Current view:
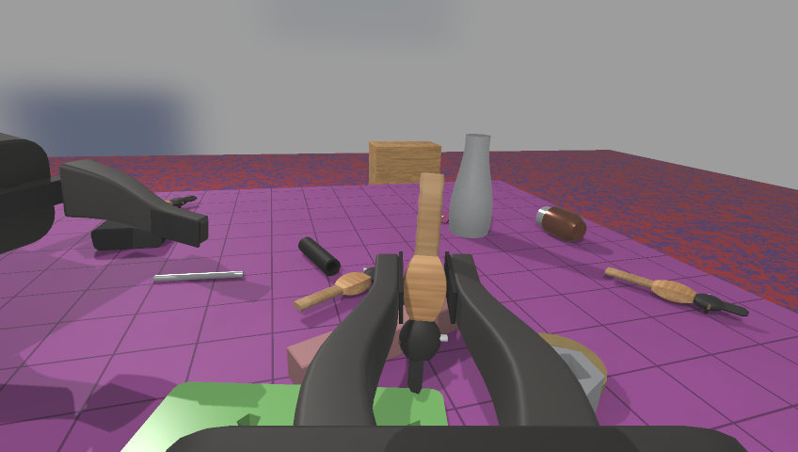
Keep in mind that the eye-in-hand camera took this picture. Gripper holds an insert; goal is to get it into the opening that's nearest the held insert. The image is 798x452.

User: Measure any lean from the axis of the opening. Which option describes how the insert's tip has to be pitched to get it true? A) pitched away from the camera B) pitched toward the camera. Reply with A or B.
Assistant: A
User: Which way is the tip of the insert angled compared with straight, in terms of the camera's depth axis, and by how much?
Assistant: Toward the camera, 14.3°
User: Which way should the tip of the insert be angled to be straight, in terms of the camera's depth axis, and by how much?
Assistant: Away from the camera, 14.3°
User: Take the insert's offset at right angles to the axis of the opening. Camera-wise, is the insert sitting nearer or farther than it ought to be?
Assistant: farther
